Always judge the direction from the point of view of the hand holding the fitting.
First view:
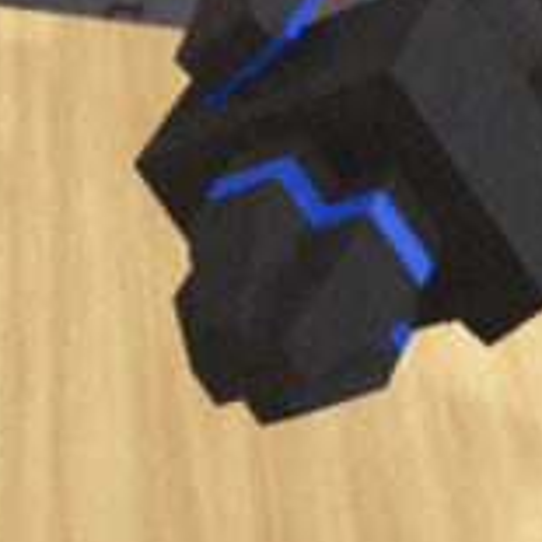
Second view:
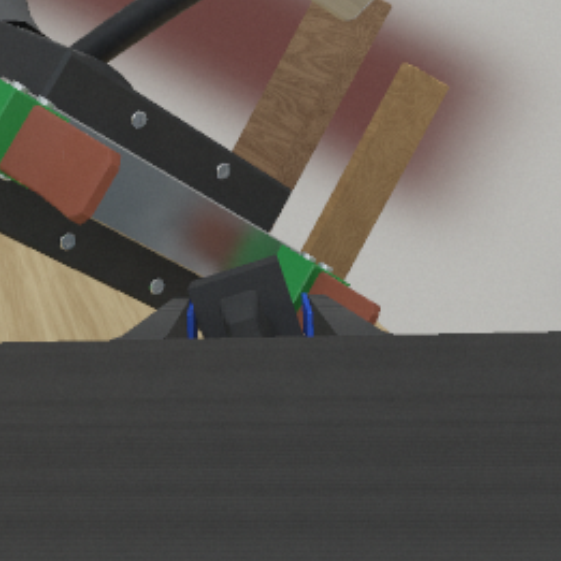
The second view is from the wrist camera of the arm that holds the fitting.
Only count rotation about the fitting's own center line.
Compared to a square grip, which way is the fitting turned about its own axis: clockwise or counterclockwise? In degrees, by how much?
Counterclockwise, 16 degrees
